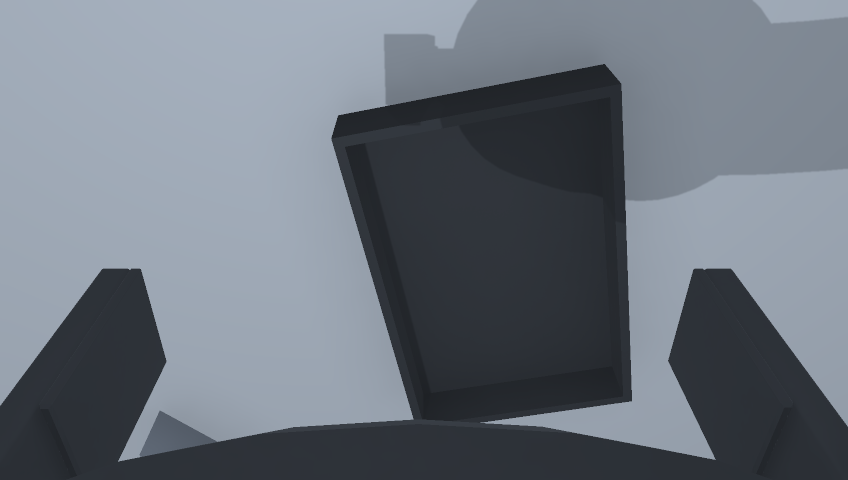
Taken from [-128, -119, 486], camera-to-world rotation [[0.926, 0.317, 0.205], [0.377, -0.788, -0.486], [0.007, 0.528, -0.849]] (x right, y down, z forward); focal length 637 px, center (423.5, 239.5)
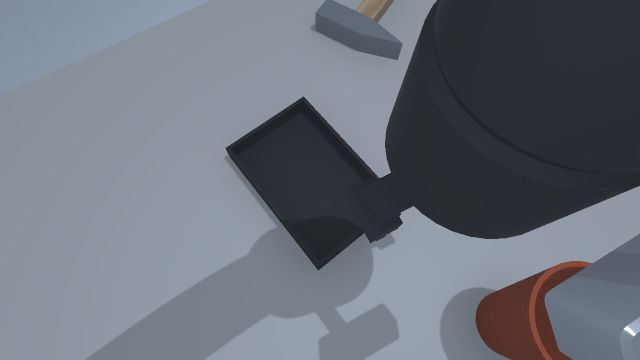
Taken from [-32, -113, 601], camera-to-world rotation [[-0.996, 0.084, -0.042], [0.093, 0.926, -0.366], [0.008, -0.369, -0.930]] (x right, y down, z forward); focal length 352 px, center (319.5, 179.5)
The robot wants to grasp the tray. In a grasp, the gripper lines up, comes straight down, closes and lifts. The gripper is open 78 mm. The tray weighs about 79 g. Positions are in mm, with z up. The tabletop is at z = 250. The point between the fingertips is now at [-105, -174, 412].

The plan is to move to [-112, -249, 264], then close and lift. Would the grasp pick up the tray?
Yes

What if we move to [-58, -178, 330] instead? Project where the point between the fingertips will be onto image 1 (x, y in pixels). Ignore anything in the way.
[572, 189]

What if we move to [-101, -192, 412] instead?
[402, 403]
